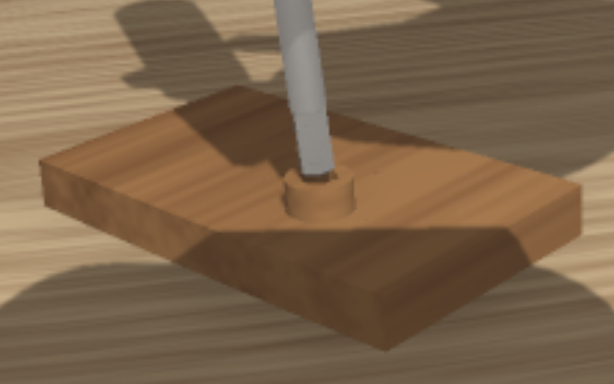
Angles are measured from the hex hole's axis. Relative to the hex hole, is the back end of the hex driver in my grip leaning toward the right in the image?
No
